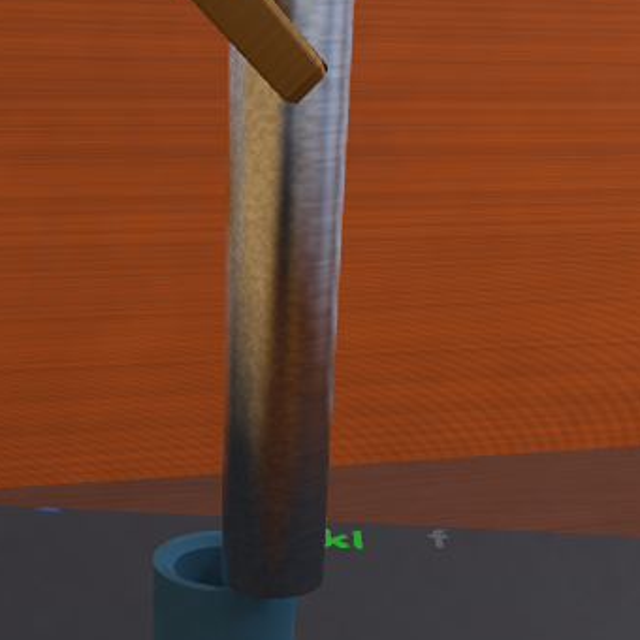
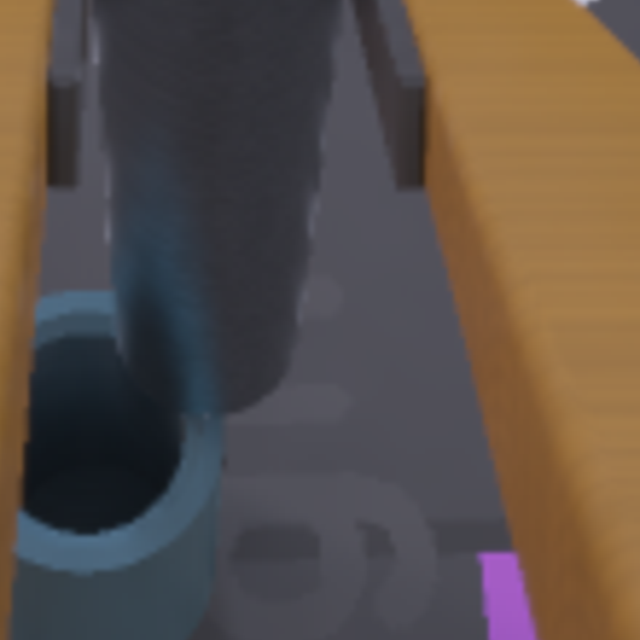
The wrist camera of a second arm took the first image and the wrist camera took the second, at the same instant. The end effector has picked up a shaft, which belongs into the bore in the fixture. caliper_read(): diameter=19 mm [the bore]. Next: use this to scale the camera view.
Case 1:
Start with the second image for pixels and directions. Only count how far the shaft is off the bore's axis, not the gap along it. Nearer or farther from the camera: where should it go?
nearer
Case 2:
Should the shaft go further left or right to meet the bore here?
left
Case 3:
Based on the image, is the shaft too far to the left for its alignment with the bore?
No
